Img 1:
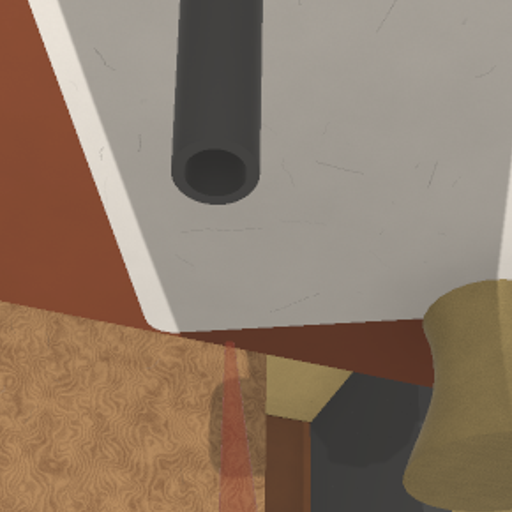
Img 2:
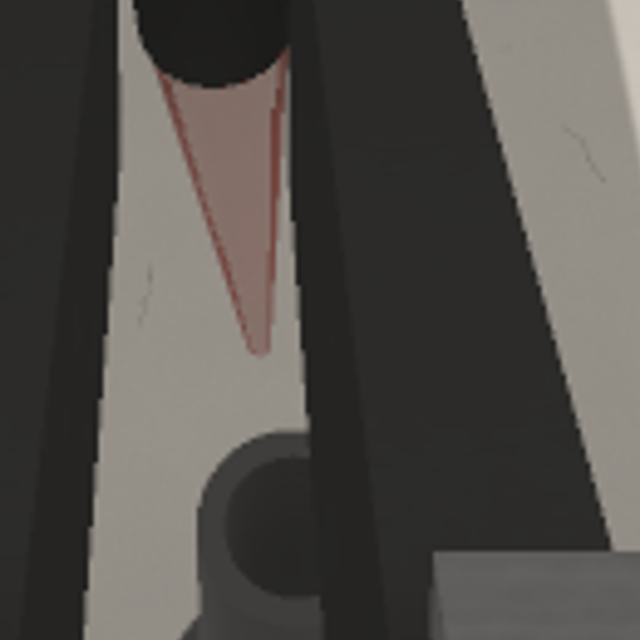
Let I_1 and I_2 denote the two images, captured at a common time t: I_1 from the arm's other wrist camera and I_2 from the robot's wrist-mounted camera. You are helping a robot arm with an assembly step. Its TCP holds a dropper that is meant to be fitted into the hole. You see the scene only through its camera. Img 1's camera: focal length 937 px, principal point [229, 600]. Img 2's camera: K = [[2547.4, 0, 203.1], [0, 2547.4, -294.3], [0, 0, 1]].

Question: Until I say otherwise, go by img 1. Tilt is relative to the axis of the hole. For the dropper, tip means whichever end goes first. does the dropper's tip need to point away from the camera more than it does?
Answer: yes
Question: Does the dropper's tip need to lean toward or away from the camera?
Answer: It needs to lean away from the camera.
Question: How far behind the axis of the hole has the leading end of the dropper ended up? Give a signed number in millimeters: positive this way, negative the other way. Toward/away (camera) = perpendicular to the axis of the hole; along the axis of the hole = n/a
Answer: 1.6
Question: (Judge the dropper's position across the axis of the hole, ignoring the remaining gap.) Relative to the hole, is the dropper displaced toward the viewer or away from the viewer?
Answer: Away from the viewer
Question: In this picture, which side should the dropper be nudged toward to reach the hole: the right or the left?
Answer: It should be nudged toward the left.
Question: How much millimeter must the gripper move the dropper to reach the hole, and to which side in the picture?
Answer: 3.1 mm to the left
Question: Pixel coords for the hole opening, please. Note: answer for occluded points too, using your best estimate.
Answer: [215, 173]
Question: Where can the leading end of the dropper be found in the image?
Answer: [229, 344]
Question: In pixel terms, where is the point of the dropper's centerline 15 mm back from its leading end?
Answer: [234, 432]
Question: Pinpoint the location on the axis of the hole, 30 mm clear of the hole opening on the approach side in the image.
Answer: [210, 330]
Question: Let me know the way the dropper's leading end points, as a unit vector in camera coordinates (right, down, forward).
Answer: [-0.04, -0.96, 0.26]
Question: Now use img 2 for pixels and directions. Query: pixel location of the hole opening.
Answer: [295, 526]
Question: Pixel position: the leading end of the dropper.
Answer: [259, 346]
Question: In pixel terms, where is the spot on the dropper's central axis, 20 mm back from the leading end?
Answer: [240, 203]
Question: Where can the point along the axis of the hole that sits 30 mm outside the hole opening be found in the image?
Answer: [305, 380]
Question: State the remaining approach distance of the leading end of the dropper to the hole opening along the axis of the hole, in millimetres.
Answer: 31.2 mm
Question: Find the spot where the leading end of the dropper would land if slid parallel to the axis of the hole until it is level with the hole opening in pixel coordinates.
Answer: [254, 501]
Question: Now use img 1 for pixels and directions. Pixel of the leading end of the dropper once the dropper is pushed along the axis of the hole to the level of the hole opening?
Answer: [234, 181]
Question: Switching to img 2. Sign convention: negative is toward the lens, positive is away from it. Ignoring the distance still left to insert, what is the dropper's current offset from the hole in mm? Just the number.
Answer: 1.7
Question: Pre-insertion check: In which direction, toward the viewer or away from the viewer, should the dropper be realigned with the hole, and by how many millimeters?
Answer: Toward the viewer, 1.7 mm
